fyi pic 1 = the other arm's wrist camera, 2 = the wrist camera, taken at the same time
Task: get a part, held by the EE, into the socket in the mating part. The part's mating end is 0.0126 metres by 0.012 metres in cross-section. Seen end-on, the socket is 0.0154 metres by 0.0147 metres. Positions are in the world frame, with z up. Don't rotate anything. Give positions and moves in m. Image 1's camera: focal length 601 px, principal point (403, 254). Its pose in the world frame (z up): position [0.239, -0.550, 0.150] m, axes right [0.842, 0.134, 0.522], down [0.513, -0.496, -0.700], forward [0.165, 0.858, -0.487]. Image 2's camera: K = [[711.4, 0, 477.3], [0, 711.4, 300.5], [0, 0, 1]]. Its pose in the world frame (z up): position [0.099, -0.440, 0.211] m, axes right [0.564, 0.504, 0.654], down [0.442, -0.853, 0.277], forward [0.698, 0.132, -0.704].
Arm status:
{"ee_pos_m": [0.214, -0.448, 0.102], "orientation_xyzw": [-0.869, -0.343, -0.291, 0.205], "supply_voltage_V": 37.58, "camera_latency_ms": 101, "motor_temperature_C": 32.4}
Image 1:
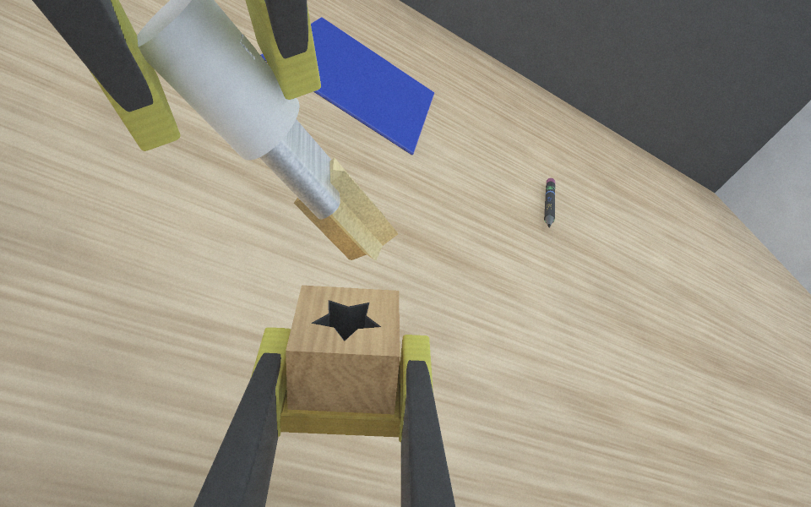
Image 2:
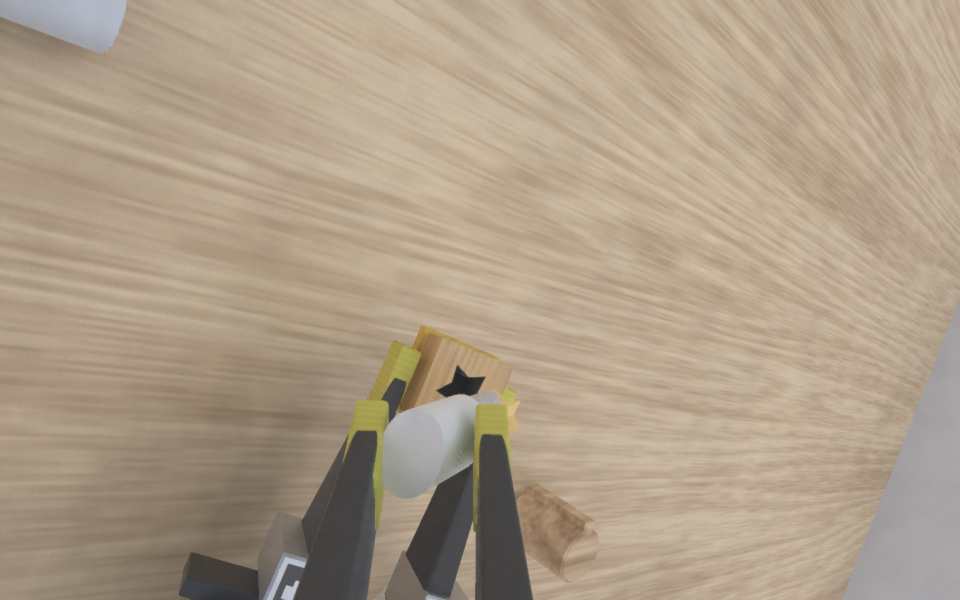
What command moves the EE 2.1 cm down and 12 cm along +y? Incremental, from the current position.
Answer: [0.000, 0.120, -0.021]
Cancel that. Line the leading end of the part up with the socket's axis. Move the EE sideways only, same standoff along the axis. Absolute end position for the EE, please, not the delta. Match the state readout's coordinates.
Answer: [0.209, -0.448, 0.100]
